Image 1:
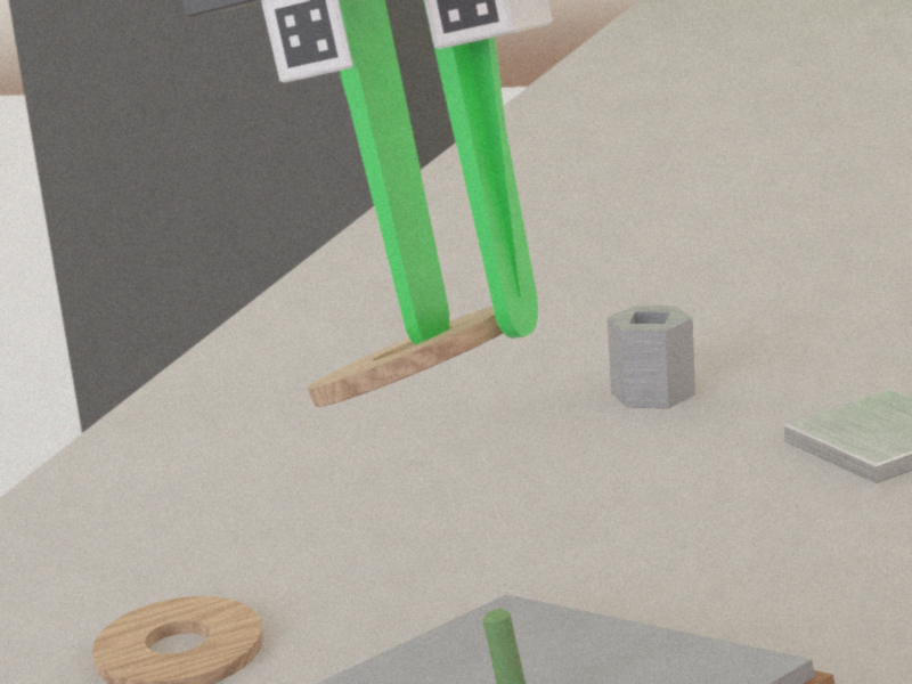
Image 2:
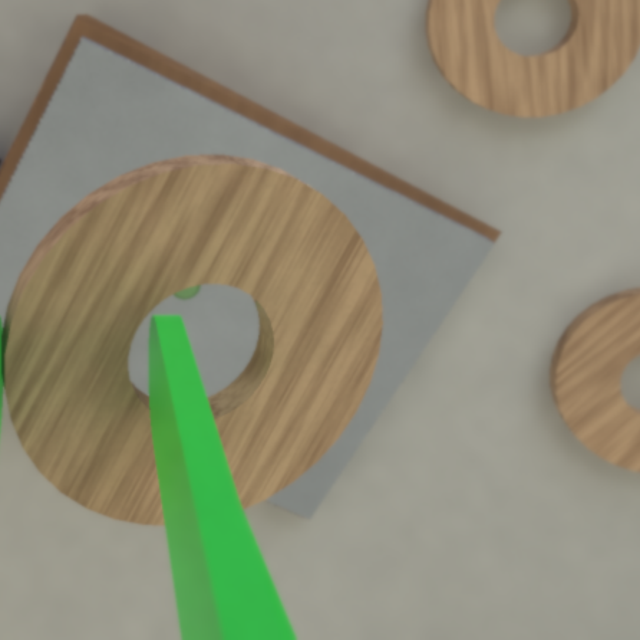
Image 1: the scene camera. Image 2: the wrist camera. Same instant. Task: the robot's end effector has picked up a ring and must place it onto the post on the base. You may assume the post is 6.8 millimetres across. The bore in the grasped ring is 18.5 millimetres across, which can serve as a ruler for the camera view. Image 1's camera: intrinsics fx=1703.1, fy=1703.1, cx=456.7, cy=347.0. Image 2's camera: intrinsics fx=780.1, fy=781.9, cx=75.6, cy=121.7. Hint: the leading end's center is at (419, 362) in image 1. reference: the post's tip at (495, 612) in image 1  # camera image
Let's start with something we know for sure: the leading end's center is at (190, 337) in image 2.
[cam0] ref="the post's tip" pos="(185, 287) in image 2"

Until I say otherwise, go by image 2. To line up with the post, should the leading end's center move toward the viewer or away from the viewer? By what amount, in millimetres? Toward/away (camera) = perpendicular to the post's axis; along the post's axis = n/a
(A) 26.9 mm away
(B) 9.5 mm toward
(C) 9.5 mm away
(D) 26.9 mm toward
A

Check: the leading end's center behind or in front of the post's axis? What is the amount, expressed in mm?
26.9 mm in front

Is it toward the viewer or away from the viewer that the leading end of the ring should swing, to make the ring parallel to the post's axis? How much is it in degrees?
4 degrees away

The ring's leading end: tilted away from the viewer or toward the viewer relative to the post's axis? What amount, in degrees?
4 degrees toward

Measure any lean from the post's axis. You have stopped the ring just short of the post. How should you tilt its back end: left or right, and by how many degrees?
Left, 11°

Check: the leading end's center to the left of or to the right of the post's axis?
Left
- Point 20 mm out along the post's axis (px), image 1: (477, 531)
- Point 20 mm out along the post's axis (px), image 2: (200, 334)
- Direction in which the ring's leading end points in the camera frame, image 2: [-0.20, -0.24, 0.95]
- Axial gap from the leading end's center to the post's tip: 66.2 mm
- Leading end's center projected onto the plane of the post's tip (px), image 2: (145, 175)
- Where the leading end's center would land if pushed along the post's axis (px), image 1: (485, 656)

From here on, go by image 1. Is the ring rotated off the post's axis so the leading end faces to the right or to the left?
Right

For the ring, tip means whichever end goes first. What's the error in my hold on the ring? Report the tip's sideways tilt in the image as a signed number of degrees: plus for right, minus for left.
10°

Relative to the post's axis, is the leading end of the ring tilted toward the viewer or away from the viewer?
Toward
